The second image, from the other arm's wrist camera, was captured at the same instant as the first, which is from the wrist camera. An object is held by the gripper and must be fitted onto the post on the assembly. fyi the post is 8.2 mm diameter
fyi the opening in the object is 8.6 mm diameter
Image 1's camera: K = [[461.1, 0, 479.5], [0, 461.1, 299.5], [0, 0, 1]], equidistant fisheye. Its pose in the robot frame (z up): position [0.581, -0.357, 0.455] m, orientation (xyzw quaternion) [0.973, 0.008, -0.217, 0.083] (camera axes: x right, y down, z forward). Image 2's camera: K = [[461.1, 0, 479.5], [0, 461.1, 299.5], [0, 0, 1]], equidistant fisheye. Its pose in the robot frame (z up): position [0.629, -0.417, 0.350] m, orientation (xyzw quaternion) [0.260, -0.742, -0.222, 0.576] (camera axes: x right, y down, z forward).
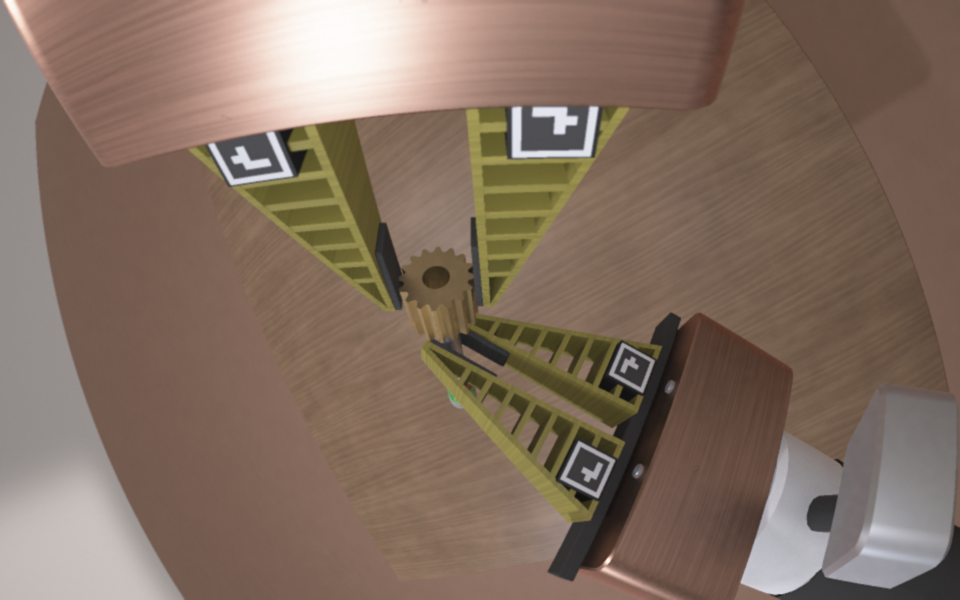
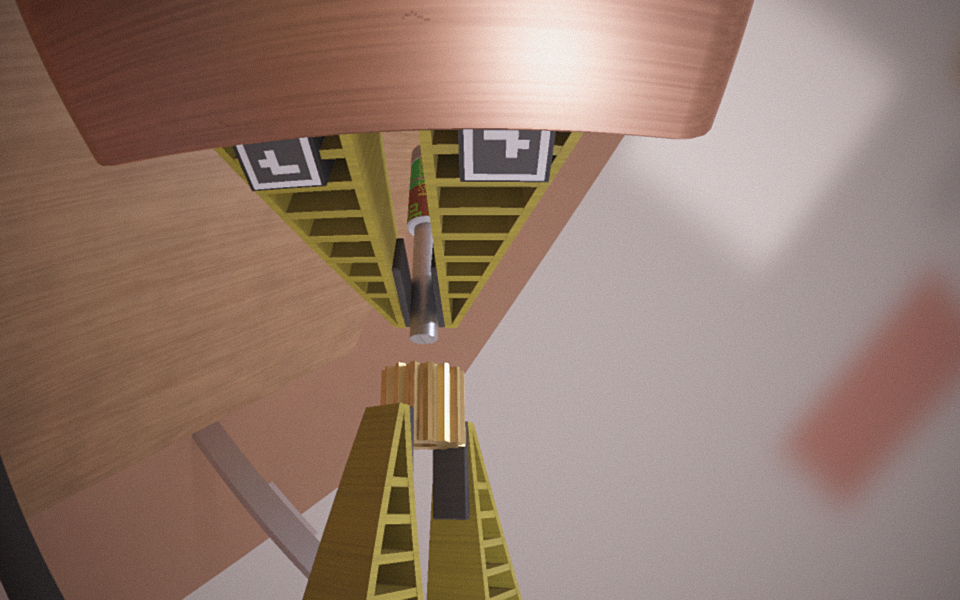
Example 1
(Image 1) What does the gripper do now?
It's lined up and straight, so push it straight on.
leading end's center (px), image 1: (443, 311)
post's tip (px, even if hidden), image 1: (447, 326)
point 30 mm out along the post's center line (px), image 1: (436, 279)
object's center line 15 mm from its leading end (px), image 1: (438, 287)
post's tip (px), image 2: (423, 339)
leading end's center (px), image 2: (422, 373)
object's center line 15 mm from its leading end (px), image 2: (422, 424)
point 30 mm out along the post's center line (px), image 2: (422, 440)
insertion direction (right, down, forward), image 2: [-0.03, -0.91, 0.42]
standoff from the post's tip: 10.5 mm
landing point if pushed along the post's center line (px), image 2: (423, 339)
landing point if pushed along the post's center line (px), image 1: (447, 326)
